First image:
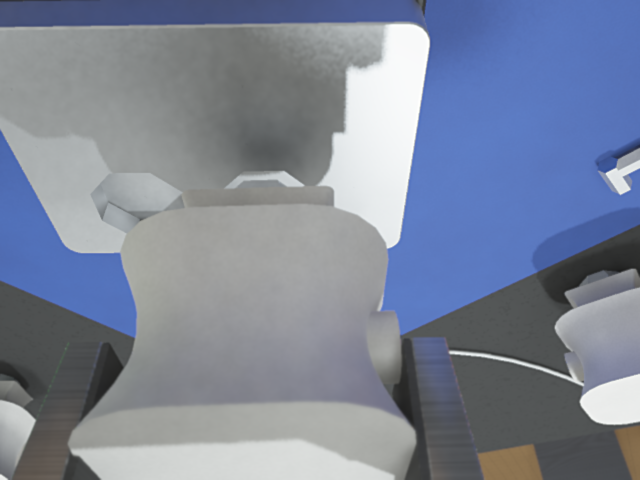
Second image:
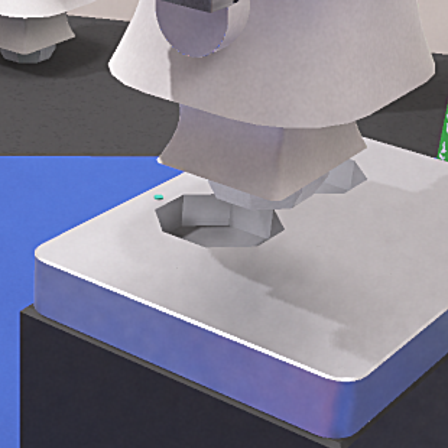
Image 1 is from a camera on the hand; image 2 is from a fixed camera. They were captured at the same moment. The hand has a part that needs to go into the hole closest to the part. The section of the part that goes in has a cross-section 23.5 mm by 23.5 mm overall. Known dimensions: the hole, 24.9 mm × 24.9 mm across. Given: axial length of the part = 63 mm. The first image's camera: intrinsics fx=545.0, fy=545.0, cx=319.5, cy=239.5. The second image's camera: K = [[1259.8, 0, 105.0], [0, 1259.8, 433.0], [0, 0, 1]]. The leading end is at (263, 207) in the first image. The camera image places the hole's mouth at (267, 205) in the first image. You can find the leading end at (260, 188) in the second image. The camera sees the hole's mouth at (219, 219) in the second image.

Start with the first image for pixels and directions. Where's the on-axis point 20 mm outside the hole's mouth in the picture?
(263, 262)

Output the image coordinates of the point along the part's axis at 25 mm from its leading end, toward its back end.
(259, 288)

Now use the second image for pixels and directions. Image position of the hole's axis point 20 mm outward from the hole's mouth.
(228, 124)

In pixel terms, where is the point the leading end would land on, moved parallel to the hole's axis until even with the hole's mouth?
(254, 232)

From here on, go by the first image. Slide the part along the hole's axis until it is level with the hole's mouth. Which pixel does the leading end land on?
(265, 181)

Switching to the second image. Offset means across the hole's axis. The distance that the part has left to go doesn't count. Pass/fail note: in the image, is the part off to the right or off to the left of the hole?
Off to the right

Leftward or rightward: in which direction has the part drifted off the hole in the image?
Rightward

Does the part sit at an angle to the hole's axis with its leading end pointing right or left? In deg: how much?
1 degree right

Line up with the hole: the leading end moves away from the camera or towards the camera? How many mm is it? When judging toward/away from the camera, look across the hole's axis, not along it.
4.7 mm away
